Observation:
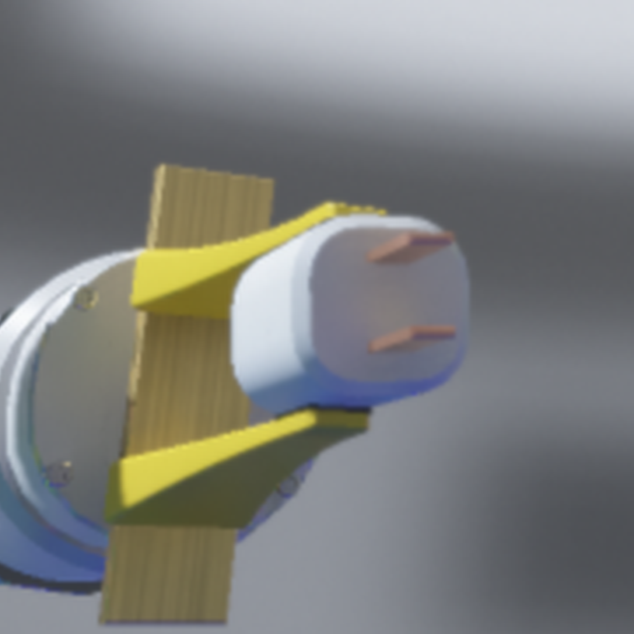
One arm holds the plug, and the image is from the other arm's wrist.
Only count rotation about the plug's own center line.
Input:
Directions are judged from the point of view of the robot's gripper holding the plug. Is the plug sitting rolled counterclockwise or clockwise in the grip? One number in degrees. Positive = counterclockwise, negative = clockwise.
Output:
-5.9
